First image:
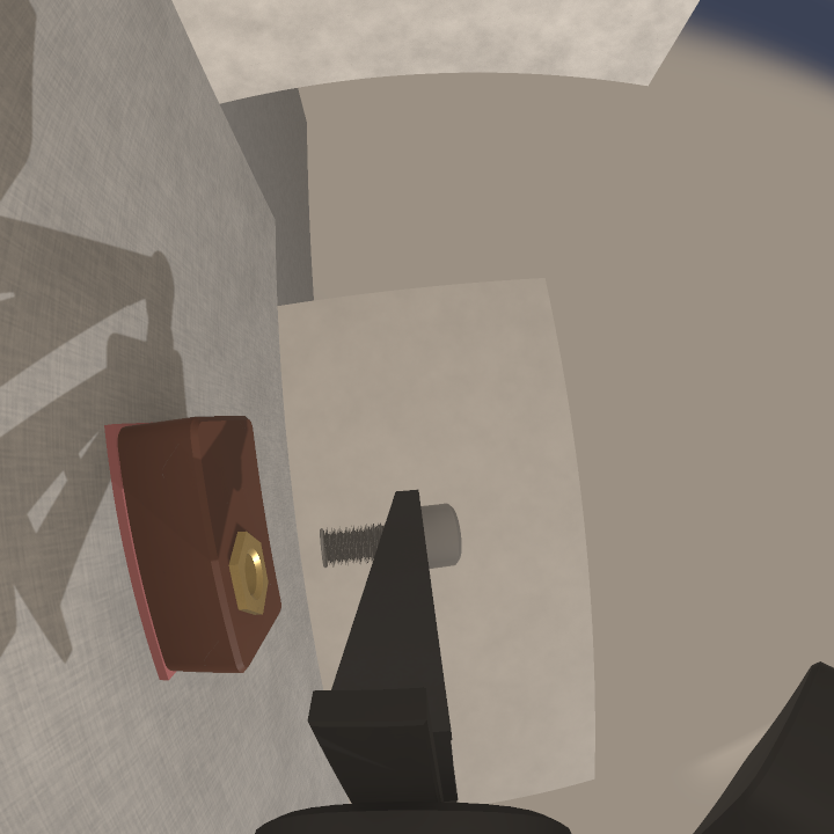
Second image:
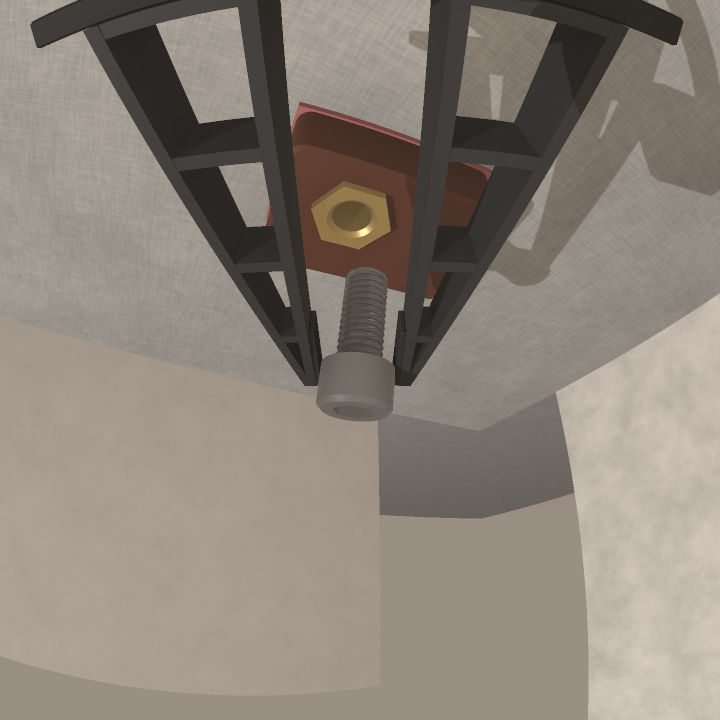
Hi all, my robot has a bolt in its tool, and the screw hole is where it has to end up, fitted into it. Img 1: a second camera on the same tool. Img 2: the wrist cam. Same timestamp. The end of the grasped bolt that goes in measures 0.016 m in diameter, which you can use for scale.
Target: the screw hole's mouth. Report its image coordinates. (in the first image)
(254, 574)
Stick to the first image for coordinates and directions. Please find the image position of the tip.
(321, 548)
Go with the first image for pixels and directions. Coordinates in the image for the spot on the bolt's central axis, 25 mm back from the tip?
(386, 541)
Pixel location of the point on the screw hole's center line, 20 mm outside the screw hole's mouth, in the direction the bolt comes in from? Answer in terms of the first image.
(303, 570)
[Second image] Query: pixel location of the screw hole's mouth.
(351, 219)
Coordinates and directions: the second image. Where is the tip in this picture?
(367, 278)
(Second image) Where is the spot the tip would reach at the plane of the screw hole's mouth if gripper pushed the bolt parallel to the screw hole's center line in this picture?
(366, 229)
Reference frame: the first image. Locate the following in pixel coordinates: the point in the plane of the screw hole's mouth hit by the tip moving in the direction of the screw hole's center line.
(253, 553)
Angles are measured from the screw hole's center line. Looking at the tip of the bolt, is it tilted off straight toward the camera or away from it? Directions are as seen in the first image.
Toward
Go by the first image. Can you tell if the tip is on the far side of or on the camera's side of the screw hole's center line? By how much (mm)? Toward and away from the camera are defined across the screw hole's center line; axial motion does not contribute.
1 mm to the far side
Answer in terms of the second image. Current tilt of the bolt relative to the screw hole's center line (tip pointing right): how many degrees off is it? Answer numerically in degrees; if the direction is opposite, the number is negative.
5
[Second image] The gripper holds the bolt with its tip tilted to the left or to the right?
The tip is tilted to the right.
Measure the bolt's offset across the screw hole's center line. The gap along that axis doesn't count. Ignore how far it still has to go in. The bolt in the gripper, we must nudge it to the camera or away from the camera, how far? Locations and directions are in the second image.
To the camera, 6 mm.
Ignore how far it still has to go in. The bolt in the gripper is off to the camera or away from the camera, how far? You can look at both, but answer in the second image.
Away from the camera, 6 mm.
